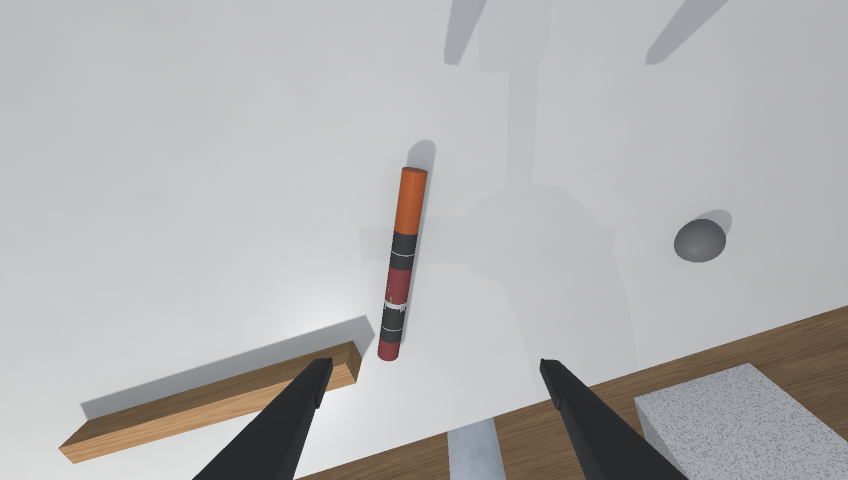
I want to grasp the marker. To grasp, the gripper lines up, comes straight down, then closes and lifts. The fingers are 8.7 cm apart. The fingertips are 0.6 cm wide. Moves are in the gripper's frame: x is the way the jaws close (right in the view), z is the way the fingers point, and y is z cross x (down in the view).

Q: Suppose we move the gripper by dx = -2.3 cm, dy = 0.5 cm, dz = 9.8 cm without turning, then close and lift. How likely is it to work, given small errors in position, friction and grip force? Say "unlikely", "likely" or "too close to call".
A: too close to call
